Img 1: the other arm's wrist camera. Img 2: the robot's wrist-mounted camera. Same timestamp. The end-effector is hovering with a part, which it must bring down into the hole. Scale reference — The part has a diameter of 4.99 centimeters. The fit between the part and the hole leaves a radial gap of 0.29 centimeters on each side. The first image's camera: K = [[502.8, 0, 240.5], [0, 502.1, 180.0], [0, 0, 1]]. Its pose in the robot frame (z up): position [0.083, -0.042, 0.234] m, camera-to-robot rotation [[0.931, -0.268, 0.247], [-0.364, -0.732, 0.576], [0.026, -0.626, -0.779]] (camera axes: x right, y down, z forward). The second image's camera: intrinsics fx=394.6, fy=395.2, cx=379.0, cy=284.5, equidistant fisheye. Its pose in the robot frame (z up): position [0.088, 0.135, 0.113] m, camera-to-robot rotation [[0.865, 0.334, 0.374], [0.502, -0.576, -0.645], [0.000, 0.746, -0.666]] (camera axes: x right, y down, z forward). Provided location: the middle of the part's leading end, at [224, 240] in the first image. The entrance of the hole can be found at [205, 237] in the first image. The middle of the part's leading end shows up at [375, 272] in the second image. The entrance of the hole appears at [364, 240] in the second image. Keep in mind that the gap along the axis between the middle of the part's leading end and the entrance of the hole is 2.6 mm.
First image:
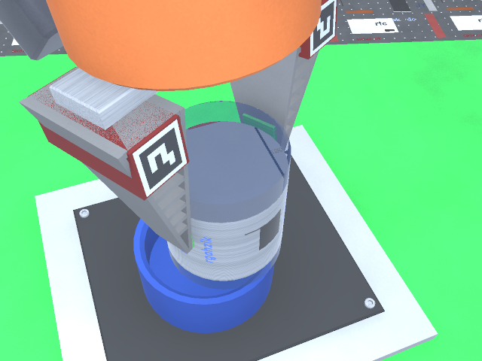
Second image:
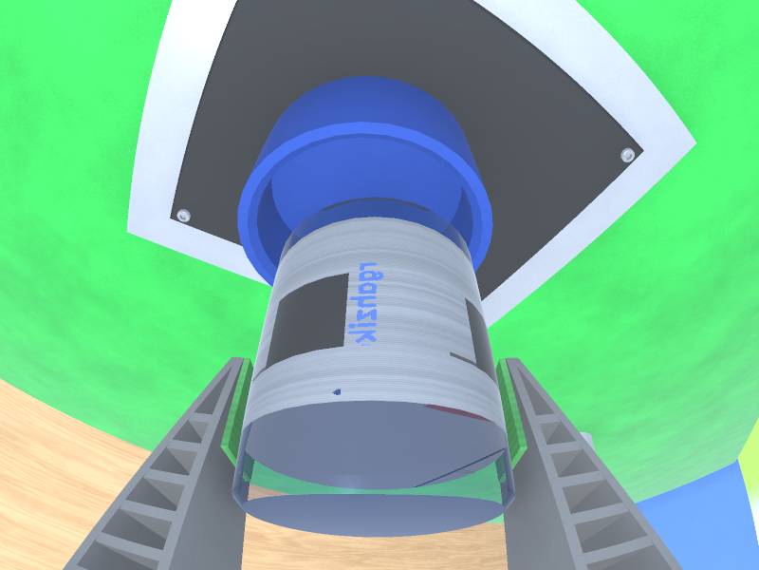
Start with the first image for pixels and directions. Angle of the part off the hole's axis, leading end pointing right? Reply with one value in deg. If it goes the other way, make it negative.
1
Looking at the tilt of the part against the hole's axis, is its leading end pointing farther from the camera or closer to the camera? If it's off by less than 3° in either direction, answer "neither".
neither
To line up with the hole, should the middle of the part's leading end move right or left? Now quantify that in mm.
Left, 8.4 mm
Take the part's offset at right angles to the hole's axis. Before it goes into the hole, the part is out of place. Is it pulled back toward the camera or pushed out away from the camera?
Pulled back
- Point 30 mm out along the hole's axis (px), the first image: [203, 198]
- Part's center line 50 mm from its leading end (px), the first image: [221, 166]
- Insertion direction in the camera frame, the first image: [-0.03, 0.63, 0.78]
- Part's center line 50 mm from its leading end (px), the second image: [374, 461]
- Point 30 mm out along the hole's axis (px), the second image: [360, 341]
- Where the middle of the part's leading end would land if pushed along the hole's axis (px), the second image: [375, 265]
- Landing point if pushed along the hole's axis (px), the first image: [224, 244]
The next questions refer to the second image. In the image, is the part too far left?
No
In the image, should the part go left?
Yes
